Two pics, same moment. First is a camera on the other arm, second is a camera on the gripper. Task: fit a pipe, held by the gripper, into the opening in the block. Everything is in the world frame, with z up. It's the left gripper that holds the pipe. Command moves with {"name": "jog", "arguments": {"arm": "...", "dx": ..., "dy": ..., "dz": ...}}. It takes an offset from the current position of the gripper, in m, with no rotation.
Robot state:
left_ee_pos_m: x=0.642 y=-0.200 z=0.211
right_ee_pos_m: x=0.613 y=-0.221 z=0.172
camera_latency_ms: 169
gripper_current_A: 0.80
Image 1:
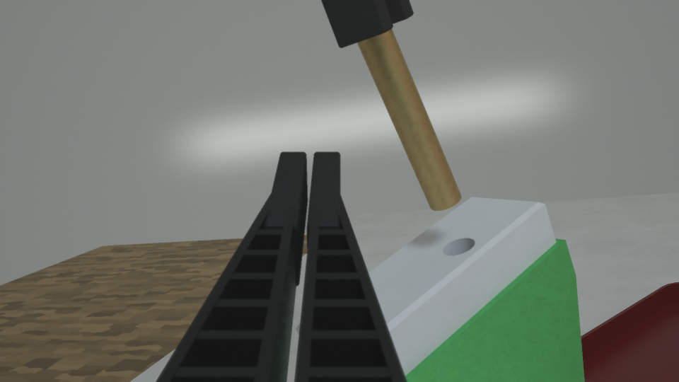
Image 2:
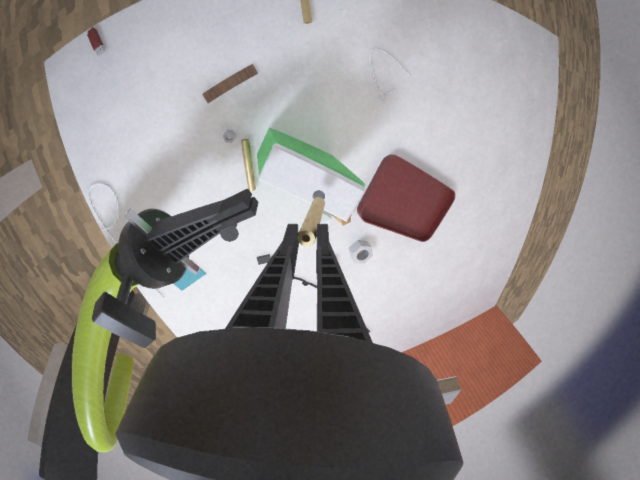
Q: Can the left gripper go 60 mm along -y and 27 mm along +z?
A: {"name": "jog", "arguments": {"arm": "left", "dx": 0.000, "dy": -0.060, "dz": 0.027}}
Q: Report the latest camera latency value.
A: 169 ms
